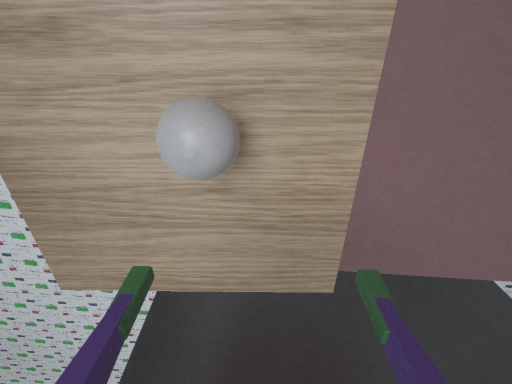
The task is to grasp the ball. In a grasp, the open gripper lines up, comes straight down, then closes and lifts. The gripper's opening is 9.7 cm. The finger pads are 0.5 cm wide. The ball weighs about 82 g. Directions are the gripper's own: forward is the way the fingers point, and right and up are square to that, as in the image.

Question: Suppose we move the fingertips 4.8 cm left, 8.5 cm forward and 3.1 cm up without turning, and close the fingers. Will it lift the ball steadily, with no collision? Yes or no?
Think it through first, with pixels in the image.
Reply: Open fingertips: (121, 148) and (257, 150)
Their height above the table: 5.5 cm
Way in: clear.
The fingers overlap it by 0.9 cm from their tips.
They meet a corner or a slope.
That's too steep for friction to hold.
Answer: No

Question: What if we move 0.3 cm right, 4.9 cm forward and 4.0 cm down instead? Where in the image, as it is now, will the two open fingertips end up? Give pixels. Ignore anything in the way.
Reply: (192, 260) and (326, 262)

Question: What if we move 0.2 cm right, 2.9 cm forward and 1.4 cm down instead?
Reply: (177, 252) and (337, 254)
